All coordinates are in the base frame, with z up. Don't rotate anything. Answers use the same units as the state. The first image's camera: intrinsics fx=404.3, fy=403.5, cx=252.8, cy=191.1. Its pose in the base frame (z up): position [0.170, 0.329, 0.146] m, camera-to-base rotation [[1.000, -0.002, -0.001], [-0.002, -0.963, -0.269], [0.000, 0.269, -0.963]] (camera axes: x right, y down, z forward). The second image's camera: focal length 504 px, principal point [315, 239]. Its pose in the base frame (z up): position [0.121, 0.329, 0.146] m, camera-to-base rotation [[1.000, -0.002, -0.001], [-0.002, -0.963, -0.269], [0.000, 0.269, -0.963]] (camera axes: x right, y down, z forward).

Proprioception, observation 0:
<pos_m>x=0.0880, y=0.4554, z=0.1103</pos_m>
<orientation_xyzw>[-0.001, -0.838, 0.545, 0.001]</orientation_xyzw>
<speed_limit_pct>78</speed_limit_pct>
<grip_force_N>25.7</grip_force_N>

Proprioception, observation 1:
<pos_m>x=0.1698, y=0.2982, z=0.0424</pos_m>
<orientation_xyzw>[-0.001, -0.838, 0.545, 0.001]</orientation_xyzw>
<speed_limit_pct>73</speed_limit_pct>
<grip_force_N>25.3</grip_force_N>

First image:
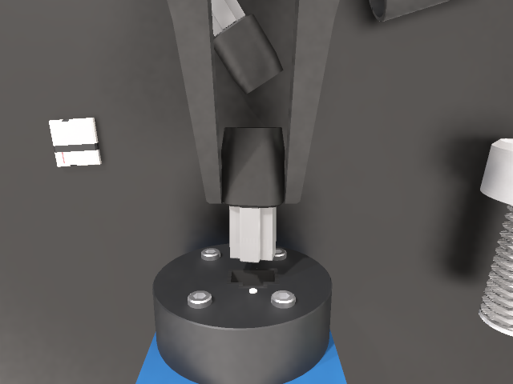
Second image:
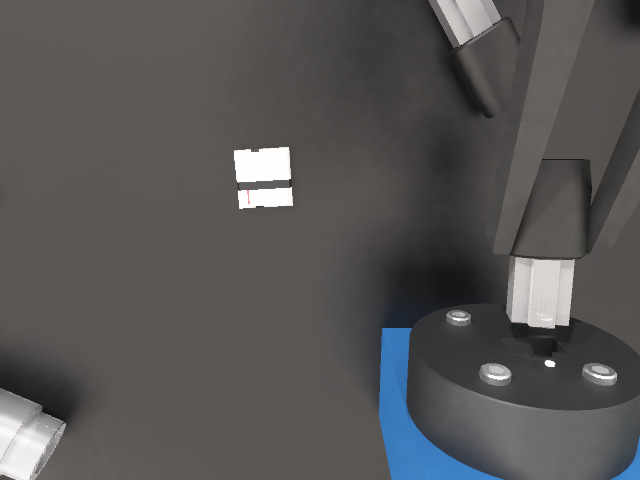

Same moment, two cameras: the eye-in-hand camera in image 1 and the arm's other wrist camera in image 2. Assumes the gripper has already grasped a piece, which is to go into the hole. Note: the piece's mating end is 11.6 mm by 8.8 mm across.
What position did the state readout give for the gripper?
x=0.1698, y=0.2982, z=0.0424

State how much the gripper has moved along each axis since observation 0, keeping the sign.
x=0.0818, y=-0.1572, z=-0.0679

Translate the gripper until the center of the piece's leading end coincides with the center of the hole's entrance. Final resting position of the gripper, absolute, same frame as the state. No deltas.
x=0.1697, y=0.2921, z=0.0425
